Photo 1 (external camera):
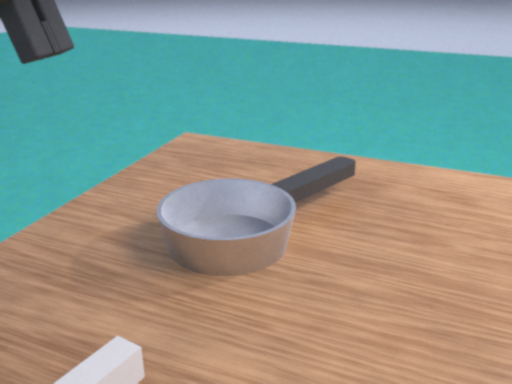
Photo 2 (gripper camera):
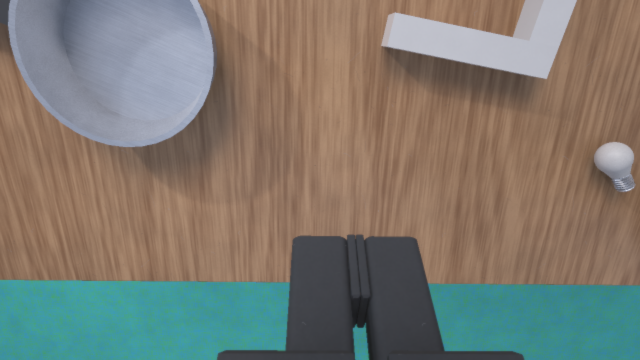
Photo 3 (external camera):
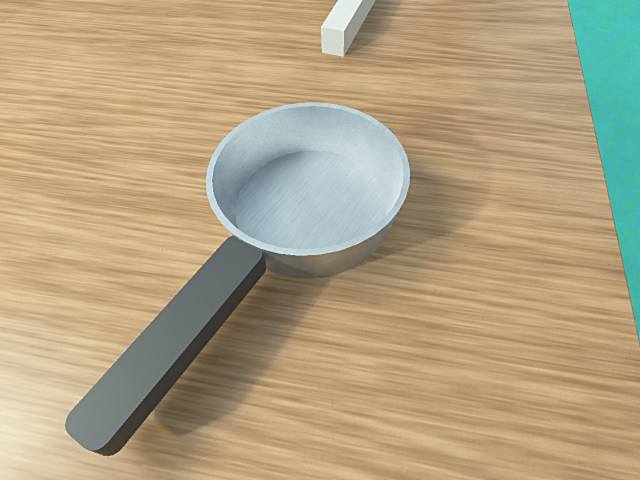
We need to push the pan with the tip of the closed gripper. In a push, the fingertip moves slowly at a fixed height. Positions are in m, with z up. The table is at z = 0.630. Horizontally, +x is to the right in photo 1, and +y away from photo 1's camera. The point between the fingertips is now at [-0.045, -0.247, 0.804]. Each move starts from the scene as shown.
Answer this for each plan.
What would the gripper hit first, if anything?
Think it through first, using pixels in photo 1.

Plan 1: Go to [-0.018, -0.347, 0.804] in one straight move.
Path of the gripper's tip: [49, 56] to [32, 107]
Height above the table: 0.174 m to 0.174 m
Nothing is in the way.
Answer: Nothing

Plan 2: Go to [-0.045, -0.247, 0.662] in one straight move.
Path of the gripper's tip: [49, 56] to [84, 276]
Height above the table: 0.174 m to 0.032 m
Nothing is in the way.
Answer: Nothing
